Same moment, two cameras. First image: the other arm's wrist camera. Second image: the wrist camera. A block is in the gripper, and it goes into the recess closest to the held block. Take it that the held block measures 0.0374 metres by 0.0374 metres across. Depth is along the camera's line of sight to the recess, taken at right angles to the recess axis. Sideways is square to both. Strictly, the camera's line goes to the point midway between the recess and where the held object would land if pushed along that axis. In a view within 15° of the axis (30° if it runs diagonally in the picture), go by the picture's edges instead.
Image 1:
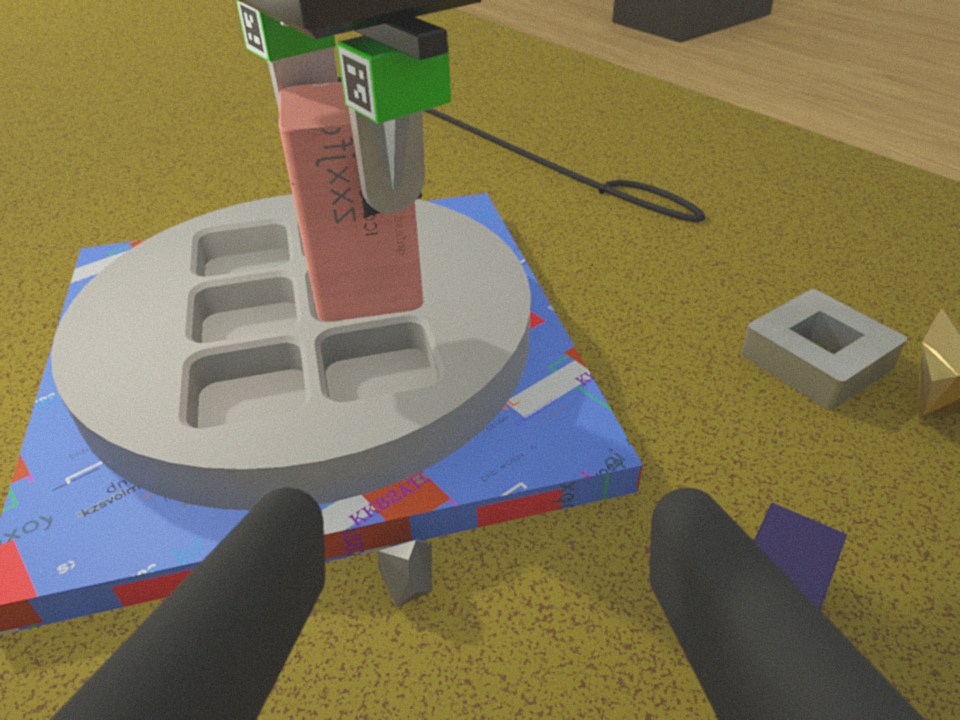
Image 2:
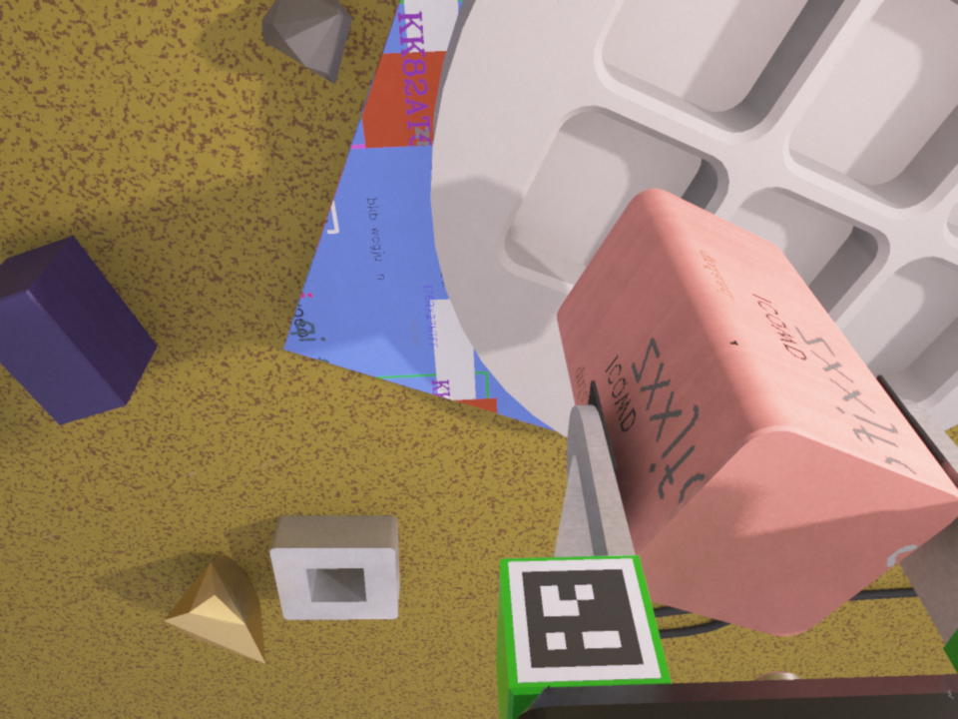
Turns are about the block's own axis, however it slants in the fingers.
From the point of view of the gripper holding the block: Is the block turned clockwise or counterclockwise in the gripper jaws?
clockwise
